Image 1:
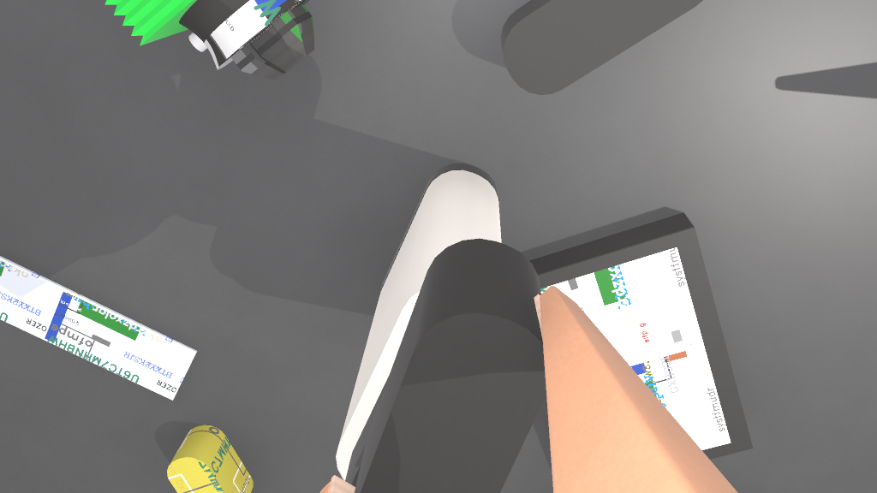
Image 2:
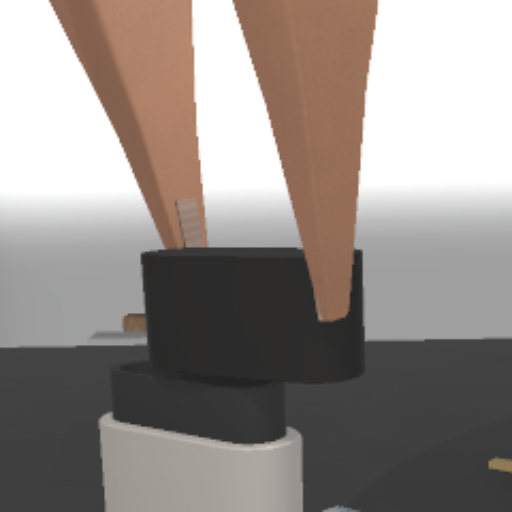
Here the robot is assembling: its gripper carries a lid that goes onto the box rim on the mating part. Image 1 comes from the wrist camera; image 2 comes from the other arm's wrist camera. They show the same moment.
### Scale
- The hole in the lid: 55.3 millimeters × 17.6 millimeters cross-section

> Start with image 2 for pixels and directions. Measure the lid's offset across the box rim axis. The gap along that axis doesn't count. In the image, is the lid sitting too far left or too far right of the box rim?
Right
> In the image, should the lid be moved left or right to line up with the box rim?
Left
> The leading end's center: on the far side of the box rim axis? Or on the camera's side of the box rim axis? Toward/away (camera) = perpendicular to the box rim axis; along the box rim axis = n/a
Camera's side
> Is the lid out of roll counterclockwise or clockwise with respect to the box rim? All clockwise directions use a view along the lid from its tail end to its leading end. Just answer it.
Counterclockwise
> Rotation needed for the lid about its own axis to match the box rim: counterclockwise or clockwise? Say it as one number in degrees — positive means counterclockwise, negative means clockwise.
-5
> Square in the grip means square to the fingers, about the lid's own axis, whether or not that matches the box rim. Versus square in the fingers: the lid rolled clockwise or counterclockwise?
Counterclockwise
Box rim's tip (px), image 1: (413, 437)
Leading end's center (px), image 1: (448, 371)
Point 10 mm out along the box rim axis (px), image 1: (409, 468)
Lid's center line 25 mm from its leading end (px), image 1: (441, 452)
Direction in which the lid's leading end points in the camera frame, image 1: [0.06, -0.40, 0.92]
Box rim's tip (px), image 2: (193, 373)
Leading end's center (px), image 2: (253, 369)
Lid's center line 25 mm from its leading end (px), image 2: (248, 267)
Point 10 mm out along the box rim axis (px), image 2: (192, 335)
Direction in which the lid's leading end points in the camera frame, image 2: [0.04, 0.97, 0.26]
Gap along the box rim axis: 3.1 mm
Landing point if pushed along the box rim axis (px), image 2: (254, 381)
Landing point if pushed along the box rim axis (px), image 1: (449, 363)
